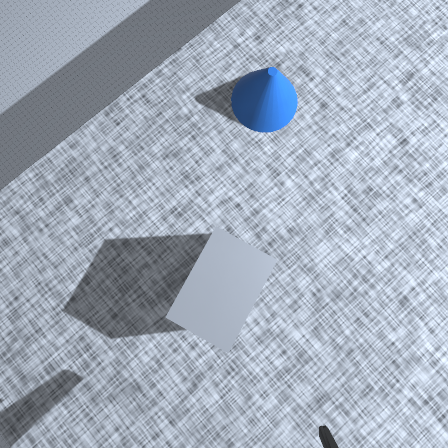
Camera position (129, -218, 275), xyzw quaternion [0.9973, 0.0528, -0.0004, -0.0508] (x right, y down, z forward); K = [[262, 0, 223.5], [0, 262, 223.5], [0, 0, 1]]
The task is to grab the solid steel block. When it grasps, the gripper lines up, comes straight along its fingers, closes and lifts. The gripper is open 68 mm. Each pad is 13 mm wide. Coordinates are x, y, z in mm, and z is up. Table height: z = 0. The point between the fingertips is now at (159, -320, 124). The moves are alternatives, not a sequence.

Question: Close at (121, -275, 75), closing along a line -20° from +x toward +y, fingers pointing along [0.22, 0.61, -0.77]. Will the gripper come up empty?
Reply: Yes

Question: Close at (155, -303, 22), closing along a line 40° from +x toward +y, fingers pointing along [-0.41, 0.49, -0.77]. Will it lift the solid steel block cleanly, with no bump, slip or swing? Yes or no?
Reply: No
